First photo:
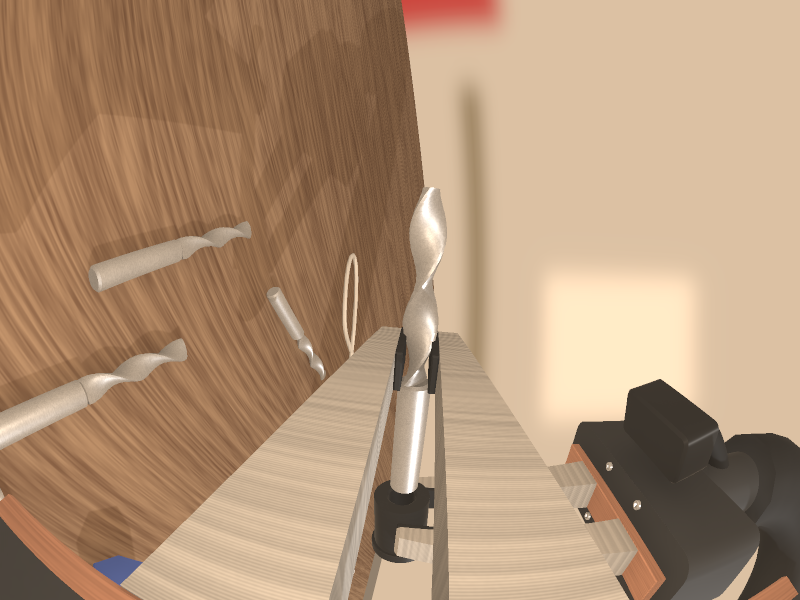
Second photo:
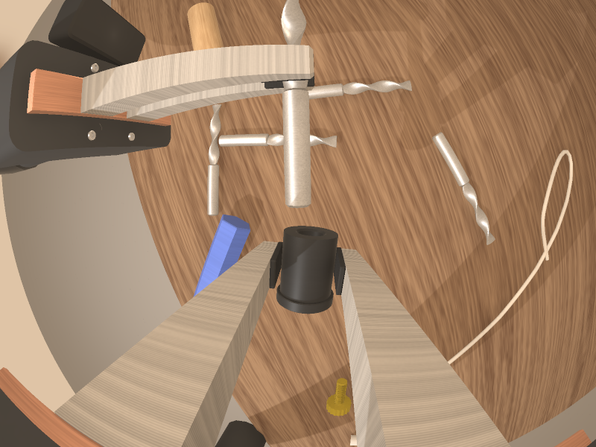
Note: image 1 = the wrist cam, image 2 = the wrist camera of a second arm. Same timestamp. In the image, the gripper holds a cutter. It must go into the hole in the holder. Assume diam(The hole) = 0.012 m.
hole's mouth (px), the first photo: (401, 495)
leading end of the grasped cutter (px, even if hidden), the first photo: (403, 485)
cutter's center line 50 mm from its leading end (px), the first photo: (414, 383)
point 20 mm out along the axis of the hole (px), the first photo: (403, 460)
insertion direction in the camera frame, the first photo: [-0.03, 0.99, 0.16]
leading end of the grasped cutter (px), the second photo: (298, 206)
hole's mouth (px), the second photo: (311, 232)
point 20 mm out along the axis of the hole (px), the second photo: (315, 188)
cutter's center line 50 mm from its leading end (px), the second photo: (295, 93)
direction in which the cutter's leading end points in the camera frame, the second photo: [0.02, 0.97, 0.25]
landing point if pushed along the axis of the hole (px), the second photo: (296, 231)
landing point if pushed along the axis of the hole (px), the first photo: (403, 505)
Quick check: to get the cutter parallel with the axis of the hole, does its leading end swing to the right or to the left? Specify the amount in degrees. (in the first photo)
right, 3°
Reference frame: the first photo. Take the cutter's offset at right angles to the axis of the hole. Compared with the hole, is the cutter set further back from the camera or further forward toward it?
Further forward
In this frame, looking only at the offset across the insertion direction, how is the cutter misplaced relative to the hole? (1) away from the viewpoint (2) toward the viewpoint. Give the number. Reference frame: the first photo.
2
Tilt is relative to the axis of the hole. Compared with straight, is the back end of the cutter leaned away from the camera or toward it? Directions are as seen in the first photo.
Toward the camera
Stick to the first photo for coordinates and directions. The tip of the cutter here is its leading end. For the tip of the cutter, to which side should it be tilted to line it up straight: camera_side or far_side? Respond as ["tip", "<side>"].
["tip", "camera_side"]
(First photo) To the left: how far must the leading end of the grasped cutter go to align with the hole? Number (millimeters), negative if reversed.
0.7
